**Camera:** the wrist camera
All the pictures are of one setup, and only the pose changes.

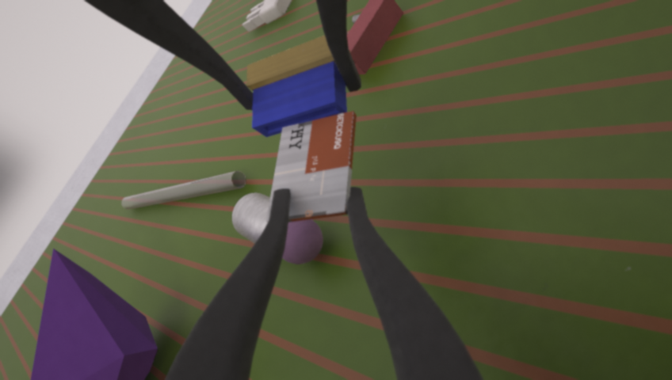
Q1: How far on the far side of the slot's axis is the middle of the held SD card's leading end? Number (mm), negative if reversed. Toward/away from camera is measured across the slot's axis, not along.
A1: -4
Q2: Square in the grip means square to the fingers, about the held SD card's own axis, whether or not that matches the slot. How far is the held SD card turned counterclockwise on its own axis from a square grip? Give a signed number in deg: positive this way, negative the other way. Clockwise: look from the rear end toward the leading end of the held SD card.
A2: +27.9
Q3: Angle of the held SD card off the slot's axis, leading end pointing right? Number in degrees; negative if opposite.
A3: +7.6
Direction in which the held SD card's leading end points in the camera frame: [0.09, -0.88, 0.47]

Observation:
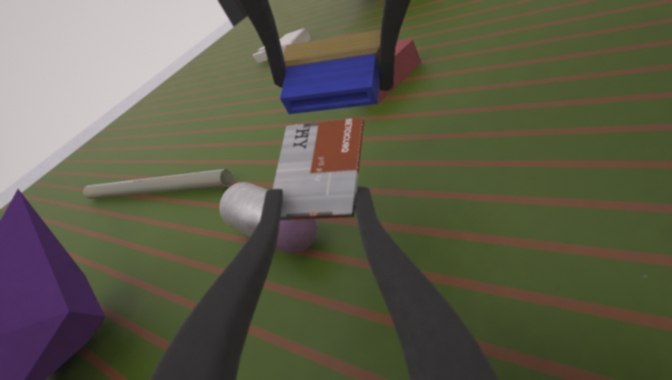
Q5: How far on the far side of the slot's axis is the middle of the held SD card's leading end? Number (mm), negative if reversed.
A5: 0
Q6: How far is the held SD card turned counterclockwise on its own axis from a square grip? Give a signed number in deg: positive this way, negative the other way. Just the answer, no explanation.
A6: +18.1
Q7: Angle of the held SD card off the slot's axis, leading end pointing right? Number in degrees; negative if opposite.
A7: -0.1
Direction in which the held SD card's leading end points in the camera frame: [0.11, -0.85, 0.52]

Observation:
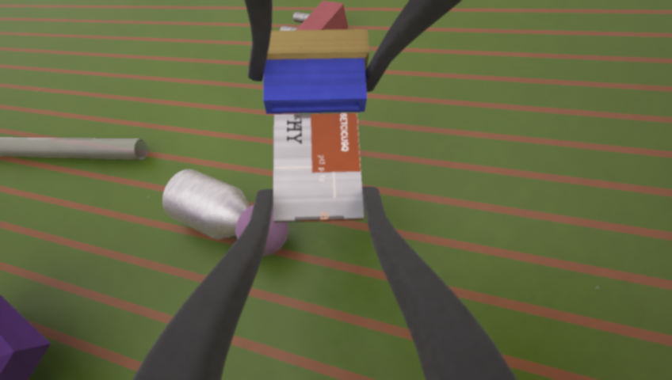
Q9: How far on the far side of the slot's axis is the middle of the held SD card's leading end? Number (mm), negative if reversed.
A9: 0
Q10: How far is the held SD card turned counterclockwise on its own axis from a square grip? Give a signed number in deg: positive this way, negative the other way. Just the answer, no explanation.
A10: 0.0
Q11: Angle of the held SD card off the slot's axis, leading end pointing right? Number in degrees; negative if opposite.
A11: 0.0
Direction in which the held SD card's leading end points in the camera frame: [-0.04, -0.93, 0.35]

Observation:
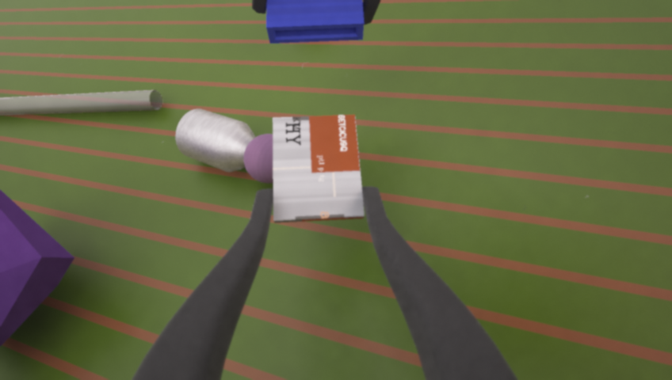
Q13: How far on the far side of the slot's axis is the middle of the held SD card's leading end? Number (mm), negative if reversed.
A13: +3
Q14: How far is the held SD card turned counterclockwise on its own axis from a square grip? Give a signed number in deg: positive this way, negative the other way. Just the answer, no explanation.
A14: 0.0
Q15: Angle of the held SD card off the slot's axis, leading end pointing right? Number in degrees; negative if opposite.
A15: -1.2
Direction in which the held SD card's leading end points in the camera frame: [-0.06, -0.91, 0.41]

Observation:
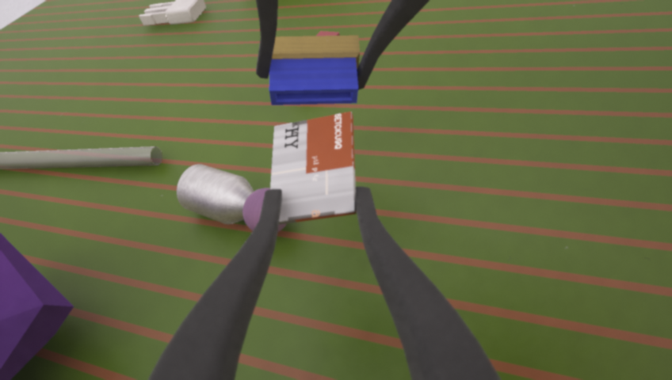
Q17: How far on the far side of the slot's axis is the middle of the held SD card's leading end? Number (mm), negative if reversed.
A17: -12
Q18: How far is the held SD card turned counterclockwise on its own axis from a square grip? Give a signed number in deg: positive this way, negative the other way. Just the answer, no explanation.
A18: +18.1
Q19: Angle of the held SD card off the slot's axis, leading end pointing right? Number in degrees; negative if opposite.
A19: +2.1
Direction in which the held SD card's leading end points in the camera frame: [-0.01, -0.88, 0.47]

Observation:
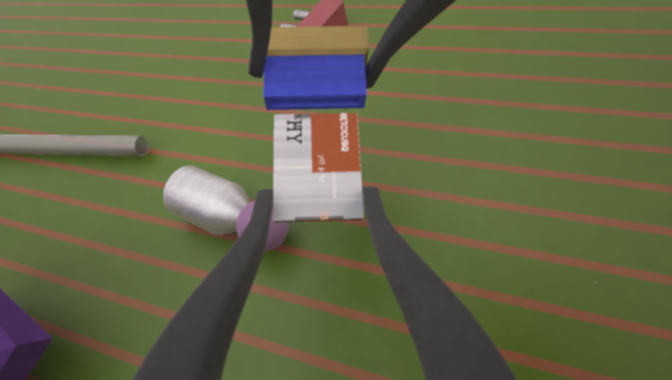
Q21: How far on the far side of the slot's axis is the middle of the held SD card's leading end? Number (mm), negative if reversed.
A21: 0
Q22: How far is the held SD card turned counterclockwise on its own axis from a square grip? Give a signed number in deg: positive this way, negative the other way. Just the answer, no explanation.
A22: 0.0
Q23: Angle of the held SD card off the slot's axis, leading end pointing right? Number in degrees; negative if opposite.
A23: 0.0
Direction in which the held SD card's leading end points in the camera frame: [-0.04, -0.94, 0.35]
